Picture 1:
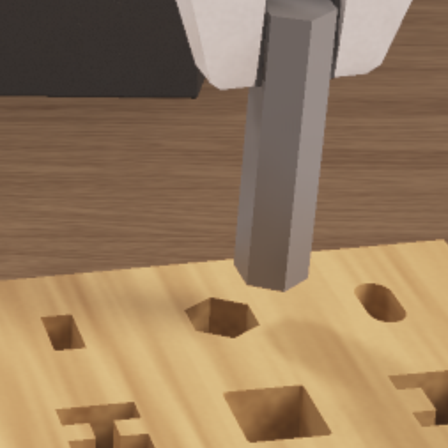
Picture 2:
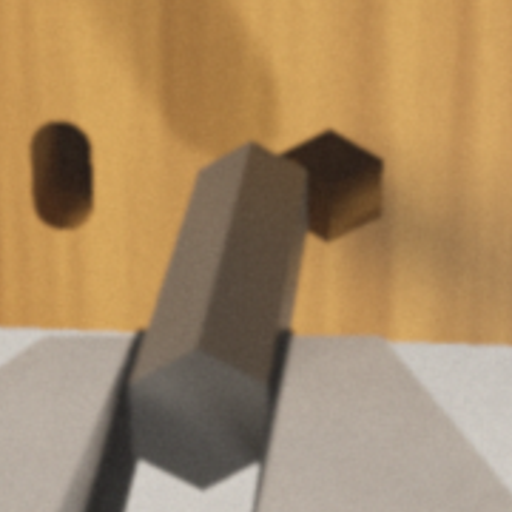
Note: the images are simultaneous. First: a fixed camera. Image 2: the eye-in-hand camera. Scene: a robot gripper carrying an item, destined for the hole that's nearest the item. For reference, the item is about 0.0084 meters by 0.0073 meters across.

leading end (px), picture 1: (270, 271)
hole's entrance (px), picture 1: (221, 317)
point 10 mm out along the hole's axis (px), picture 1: (226, 245)
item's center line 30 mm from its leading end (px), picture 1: (292, 44)
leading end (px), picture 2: (253, 199)
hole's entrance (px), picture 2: (328, 186)
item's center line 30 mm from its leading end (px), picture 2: (209, 382)
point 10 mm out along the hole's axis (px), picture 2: (322, 242)
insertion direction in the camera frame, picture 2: [0.00, -0.43, 0.90]
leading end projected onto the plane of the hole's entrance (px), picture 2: (261, 161)
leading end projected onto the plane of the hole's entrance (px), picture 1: (266, 321)

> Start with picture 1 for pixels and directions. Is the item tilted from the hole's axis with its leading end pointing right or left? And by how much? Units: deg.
left, 1 degree

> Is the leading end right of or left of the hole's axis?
right

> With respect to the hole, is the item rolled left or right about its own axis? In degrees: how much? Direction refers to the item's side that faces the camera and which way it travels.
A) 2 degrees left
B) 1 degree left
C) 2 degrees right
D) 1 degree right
C

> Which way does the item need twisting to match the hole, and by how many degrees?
Clockwise, 2°

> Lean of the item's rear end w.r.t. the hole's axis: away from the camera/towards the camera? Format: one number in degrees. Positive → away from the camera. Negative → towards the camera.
-2

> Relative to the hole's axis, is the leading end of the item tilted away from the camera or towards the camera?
away
